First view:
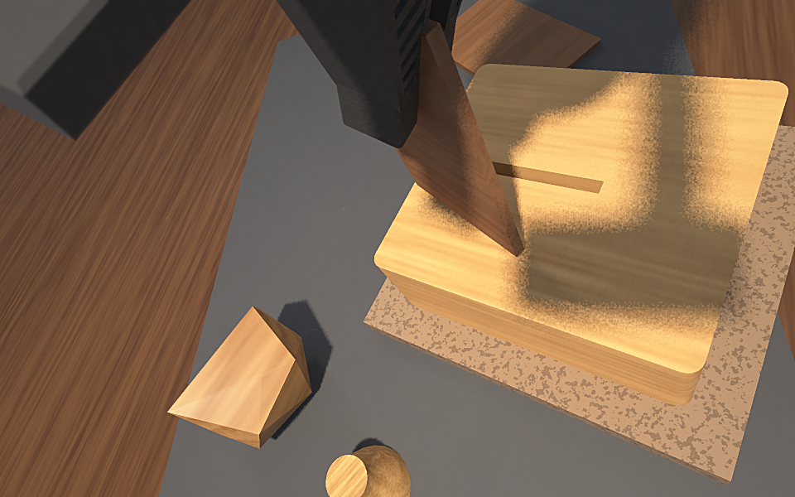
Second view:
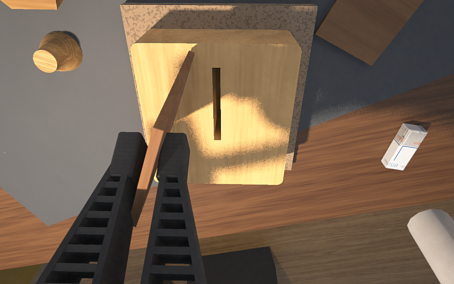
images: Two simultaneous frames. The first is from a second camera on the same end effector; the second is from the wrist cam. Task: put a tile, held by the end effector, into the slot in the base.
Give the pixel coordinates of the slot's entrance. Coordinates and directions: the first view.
(525, 173)
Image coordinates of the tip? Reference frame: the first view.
(466, 214)
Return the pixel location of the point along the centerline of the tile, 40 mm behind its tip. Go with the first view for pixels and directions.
(429, 143)
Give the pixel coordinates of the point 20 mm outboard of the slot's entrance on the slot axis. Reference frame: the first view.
(514, 137)
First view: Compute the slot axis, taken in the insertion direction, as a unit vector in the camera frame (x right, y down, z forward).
[0.38, 0.48, 0.79]
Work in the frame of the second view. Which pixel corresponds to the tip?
(180, 89)
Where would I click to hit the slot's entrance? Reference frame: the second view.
(216, 106)
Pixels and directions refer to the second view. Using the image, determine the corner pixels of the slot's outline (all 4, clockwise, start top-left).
(212, 67), (220, 67), (221, 140), (213, 140)
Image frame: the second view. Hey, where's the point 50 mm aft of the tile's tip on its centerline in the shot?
(164, 130)
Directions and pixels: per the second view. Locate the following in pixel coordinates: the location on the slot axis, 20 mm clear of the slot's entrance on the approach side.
(215, 121)
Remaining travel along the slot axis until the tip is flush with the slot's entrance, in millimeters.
2.4 mm
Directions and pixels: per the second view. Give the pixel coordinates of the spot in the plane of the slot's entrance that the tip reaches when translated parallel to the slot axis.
(181, 88)
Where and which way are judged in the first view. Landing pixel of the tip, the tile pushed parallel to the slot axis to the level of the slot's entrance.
(468, 218)
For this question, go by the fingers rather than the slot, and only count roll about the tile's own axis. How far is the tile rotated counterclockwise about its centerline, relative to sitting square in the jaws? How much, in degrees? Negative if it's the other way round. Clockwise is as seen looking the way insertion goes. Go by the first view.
-20
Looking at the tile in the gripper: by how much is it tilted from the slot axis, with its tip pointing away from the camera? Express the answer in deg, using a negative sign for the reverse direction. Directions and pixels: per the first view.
0
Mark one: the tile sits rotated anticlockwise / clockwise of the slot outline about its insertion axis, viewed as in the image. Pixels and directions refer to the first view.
clockwise
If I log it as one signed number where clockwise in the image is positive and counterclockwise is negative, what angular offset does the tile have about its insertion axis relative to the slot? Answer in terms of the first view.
20°
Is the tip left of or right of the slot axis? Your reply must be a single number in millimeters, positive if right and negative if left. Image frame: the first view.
-24.8
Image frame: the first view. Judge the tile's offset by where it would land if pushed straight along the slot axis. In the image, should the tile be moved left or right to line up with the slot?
Right
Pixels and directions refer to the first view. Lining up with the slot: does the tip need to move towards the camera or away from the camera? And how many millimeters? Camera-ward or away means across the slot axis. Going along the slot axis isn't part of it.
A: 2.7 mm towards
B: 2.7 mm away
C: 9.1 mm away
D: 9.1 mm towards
C
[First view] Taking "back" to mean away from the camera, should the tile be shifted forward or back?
back
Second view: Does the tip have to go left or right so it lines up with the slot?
Right
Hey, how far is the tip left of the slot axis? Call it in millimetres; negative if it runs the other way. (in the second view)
+25.7
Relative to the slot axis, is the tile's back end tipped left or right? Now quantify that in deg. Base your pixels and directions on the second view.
0°
